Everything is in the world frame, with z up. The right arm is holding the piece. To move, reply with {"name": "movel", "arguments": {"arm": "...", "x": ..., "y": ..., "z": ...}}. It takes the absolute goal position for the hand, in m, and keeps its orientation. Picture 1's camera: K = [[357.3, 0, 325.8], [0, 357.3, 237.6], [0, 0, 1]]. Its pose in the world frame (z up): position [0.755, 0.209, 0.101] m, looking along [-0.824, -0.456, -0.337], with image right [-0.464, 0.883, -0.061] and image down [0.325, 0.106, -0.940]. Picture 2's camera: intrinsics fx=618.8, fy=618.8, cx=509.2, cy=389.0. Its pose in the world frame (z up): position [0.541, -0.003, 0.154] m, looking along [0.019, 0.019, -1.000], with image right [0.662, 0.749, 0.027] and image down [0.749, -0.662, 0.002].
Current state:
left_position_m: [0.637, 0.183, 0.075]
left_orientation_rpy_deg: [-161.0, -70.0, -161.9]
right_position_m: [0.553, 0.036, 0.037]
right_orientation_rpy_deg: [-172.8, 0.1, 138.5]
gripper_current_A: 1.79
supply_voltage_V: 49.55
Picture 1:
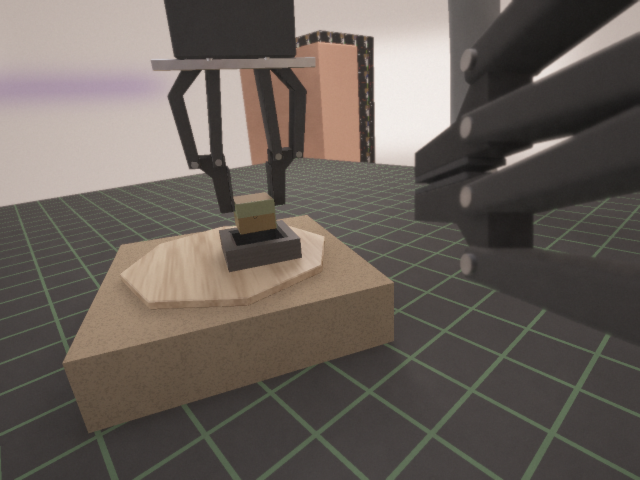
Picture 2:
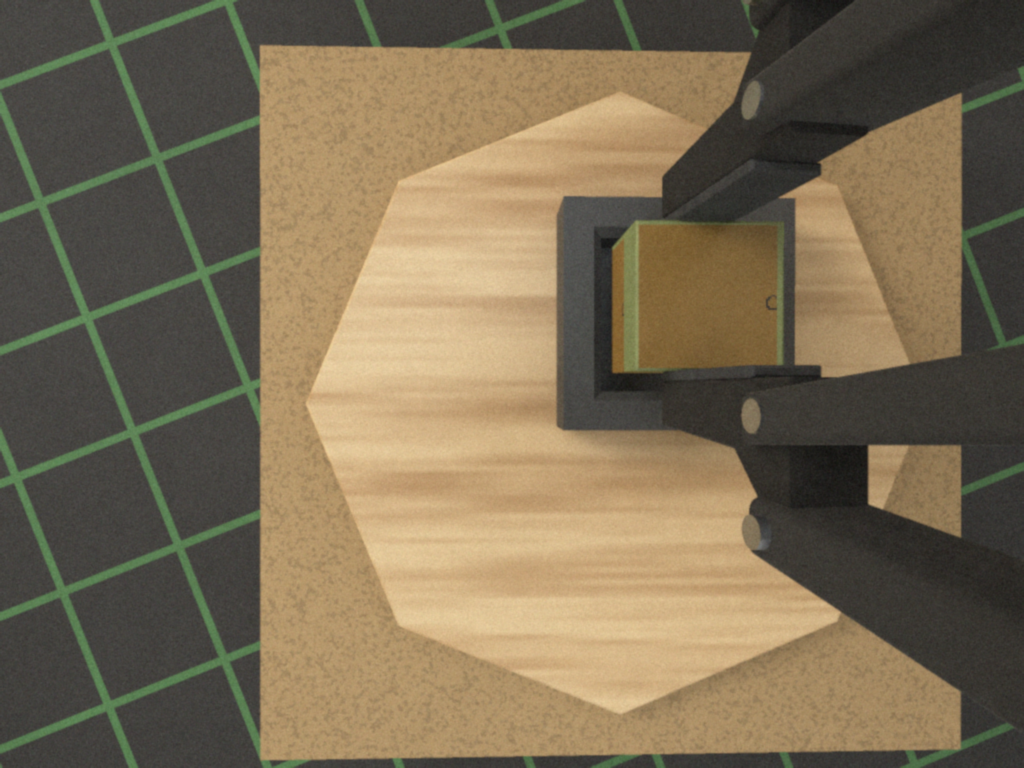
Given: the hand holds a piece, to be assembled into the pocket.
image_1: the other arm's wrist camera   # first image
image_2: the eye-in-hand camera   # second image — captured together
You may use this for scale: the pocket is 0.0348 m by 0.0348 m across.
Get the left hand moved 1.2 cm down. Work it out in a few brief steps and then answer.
Now at [0.637, 0.183, 0.075]
Move by [0.000, 0.000, -0.012]
x: 0.637 + 0.000 = 0.637
y: 0.183 + 0.000 = 0.183
z: 0.075 - 0.012 = 0.063
=> {"name": "movel", "arguments": {"arm": "left", "x": 0.637, "y": 0.183, "z": 0.063}}
